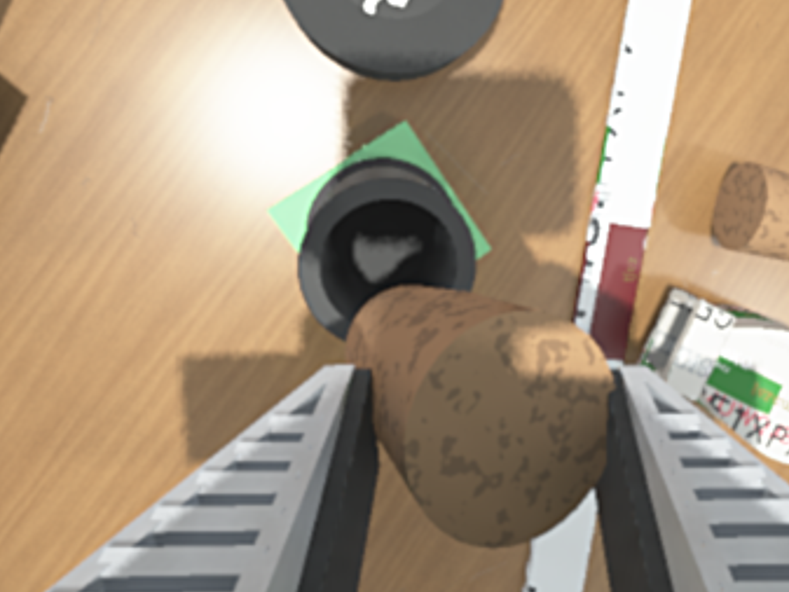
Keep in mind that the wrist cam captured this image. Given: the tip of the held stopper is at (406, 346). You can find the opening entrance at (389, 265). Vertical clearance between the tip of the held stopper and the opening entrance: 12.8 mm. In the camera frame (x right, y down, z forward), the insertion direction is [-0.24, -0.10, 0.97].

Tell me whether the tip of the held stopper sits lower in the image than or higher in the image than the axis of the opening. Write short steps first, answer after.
Tip at (406, 346), opening at (389, 265)
Gap along the axis ≈ 12.8 mm
Pushed straight in, it lands at (402, 322)
Its miss has a component of 57.1 px toward the bottom of the picture
Scale that way ≈ 6.09 px/mm
Offset = 57.1 / 6.09 = 9.4 mm
Final answer: Lower
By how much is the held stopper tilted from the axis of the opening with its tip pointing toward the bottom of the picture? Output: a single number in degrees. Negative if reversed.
4
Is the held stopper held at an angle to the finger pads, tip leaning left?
Yes
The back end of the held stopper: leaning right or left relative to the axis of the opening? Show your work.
Tip at (406, 346)
30 mm back along its center line: (491, 407)
If it were straight, that would be at (425, 440)
The difference has a component of 67.9 px right
At about 9.91 px/mm, that's 67.9 / 9.91 = 6.9 mm
Its back end leans asin(6.9 / 30) = 13° that way, so its tip points left
Final answer: Right
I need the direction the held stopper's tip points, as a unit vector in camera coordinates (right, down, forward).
[-0.45, -0.01, 0.89]
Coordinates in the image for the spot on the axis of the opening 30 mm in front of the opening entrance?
(399, 315)
